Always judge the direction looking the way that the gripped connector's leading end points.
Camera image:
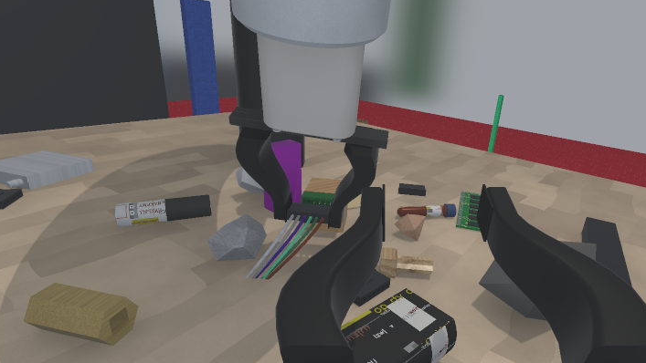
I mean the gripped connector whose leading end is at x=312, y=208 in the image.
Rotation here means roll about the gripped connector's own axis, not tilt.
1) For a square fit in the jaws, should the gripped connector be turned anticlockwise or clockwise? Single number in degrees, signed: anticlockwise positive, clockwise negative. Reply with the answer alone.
-3
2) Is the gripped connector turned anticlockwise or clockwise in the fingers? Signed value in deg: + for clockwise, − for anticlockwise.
-3
